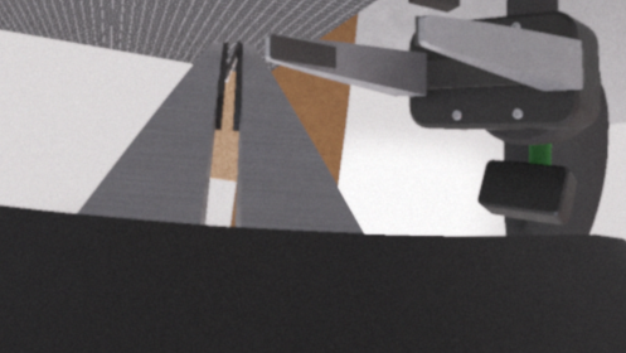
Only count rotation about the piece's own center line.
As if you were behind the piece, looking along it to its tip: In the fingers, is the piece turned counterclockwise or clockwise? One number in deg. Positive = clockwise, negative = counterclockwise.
18.5
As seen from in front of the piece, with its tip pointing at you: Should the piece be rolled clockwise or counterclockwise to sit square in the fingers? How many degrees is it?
clockwise, 18.5°
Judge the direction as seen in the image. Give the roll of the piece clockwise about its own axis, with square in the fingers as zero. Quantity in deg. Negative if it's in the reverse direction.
18.5
